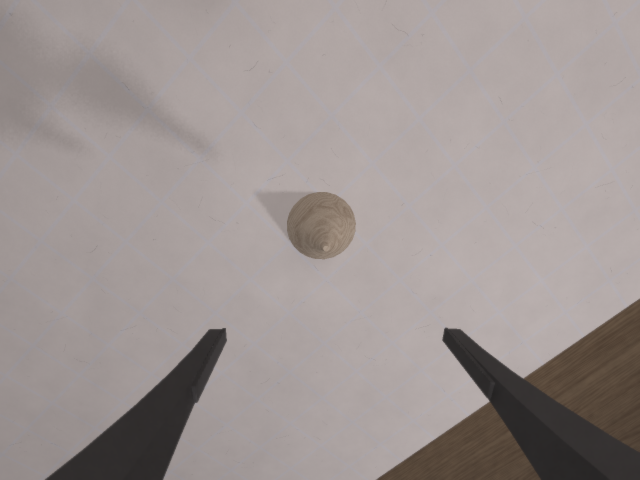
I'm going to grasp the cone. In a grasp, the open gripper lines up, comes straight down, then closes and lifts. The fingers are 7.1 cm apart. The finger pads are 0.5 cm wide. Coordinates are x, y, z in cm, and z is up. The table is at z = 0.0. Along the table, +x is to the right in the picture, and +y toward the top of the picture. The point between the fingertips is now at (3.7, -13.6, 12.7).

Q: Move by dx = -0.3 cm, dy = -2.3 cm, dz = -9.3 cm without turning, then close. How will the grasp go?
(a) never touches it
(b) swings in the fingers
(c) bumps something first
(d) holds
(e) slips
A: a
